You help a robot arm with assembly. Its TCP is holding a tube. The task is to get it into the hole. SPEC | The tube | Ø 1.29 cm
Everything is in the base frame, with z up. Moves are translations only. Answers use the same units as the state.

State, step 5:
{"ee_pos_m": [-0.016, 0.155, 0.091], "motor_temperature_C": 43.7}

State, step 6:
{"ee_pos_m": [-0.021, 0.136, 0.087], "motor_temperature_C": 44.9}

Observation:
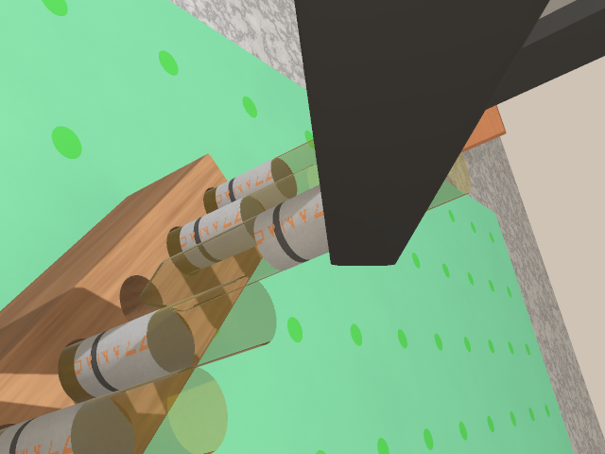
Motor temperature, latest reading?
44.9 C
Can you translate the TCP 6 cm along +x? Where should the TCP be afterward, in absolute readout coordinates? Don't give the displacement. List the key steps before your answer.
Now at [-0.021, 0.136, 0.087]
Move by [0.060, 0.000, 0.000]
x: -0.021 + 0.060 = 0.039
y: 0.136 + 0.000 = 0.136
z: 0.087 + 0.000 = 0.087
So: [0.039, 0.136, 0.087]
